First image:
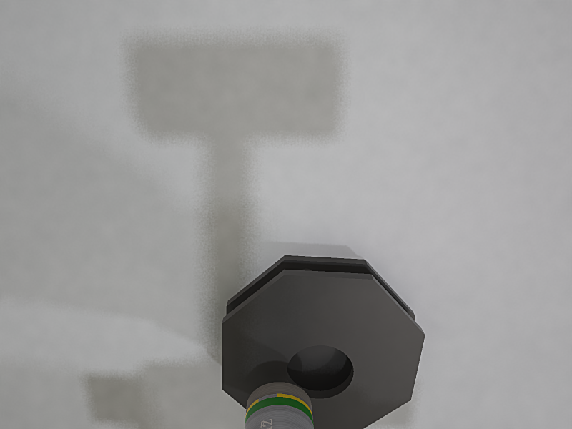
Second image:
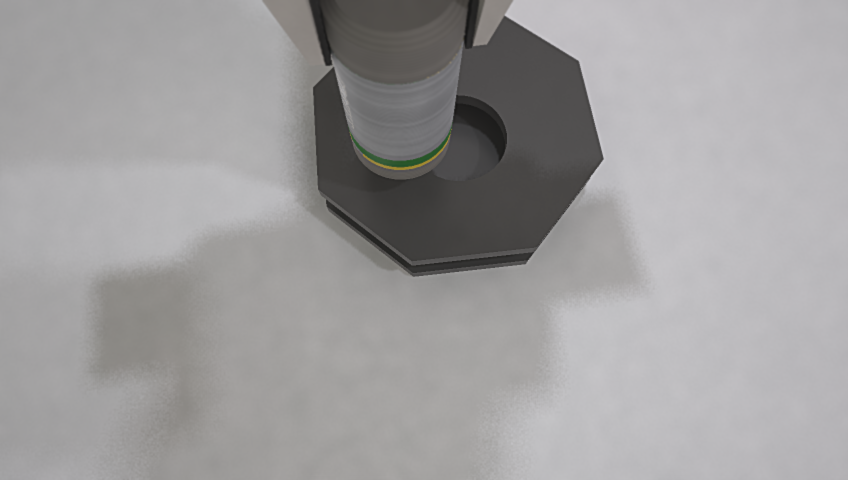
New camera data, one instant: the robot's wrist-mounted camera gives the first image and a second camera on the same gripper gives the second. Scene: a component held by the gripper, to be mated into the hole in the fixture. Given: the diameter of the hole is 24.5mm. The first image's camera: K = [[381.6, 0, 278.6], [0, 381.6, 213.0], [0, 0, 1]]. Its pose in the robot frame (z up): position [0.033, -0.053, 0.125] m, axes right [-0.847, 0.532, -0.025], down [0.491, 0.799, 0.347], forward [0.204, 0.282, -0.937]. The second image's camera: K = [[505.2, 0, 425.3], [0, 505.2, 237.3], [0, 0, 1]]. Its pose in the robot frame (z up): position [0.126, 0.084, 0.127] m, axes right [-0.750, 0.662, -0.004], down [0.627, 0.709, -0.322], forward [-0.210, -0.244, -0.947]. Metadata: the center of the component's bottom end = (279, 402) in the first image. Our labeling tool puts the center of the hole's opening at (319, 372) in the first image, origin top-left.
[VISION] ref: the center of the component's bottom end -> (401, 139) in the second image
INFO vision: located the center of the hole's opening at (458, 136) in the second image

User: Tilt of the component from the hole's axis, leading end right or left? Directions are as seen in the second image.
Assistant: left
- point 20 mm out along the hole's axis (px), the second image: (463, 88)
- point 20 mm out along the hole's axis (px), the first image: (324, 419)
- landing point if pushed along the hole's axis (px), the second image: (403, 159)
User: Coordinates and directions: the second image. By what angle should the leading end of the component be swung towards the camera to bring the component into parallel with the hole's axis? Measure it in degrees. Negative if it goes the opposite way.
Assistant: 0.6
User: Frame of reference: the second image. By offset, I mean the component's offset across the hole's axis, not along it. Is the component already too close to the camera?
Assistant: Yes
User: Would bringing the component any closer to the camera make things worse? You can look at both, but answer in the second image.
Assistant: Yes
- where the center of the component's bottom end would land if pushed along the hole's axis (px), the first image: (279, 380)
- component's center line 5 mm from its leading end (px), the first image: (279, 414)
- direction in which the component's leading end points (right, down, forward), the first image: [0.00, -0.36, 0.93]
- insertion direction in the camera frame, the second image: [0.00, 0.32, 0.95]
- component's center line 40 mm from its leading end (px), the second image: (395, 10)
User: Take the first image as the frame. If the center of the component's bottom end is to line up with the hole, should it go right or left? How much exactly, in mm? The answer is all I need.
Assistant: right, 15 mm
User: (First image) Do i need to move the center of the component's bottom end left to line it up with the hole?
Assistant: no
